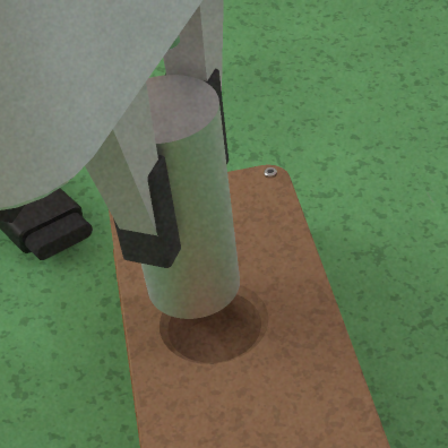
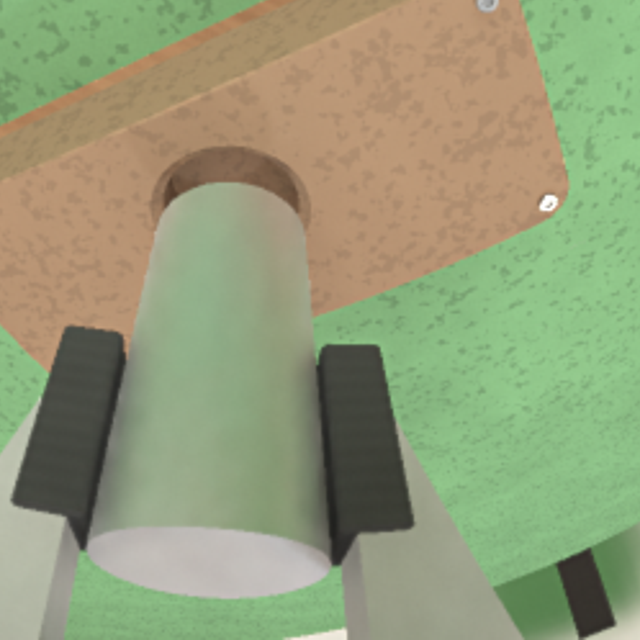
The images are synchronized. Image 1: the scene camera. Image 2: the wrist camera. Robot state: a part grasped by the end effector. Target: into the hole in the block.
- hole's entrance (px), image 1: (213, 321)
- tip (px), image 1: (193, 283)
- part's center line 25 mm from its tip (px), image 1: (180, 209)
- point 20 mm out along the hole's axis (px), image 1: (205, 267)
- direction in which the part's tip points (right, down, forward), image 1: [0.11, 0.63, 0.77]
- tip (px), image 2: (230, 242)
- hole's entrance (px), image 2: (230, 213)
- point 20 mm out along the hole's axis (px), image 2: (226, 291)
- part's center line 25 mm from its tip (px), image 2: (221, 365)
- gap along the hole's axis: 13 mm
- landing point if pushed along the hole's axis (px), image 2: (233, 195)
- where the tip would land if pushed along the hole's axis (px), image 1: (199, 317)
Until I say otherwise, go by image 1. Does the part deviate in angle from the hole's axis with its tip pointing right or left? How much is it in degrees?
0°
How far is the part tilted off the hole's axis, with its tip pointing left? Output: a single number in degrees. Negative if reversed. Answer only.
0
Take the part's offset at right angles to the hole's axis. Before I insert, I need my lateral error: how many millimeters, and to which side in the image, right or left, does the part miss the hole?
4 mm, left
